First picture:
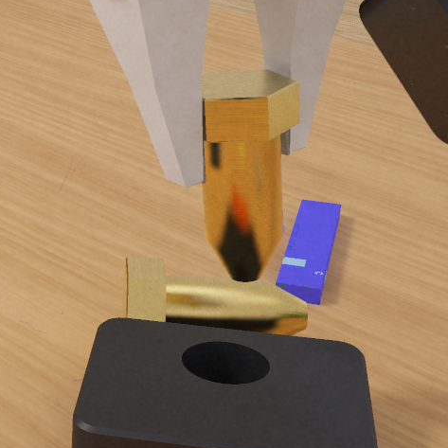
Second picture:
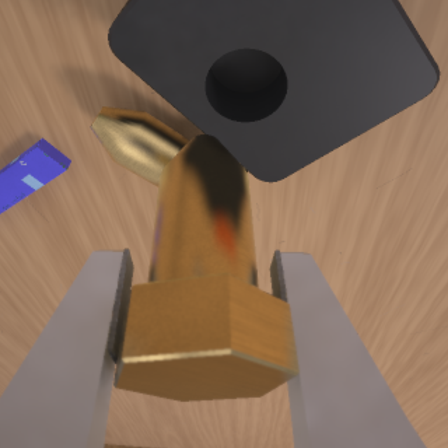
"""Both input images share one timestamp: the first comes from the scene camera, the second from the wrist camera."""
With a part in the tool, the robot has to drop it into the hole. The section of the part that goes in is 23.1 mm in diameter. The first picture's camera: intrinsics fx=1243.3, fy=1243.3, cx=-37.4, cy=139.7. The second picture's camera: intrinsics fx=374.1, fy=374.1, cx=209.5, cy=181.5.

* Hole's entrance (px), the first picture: [225, 362]
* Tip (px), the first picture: [245, 275]
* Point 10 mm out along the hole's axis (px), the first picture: [227, 332]
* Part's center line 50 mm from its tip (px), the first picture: [238, 117]
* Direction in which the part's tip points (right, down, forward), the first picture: [0.11, 0.95, 0.30]
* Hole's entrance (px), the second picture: [245, 88]
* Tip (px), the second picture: [204, 146]
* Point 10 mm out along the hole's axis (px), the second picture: [245, 105]
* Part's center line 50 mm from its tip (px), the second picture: [202, 323]
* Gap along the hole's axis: 23.6 mm
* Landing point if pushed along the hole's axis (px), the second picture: [211, 101]
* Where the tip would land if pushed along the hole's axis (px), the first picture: [239, 345]

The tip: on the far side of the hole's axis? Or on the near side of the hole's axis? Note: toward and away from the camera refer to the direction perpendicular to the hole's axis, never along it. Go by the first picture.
Far side

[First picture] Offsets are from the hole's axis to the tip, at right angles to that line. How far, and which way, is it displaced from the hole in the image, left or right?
3.8 mm right

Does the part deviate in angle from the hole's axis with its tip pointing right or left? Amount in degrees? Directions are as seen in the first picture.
Right, 7°

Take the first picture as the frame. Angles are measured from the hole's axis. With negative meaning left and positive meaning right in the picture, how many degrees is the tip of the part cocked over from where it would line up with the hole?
7°
